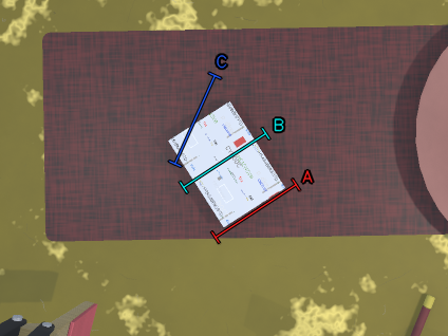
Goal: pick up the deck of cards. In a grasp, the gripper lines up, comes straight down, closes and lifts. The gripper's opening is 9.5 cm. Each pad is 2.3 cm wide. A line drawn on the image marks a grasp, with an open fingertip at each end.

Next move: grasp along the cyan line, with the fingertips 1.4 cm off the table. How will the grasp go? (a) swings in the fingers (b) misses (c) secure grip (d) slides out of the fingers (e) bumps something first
c
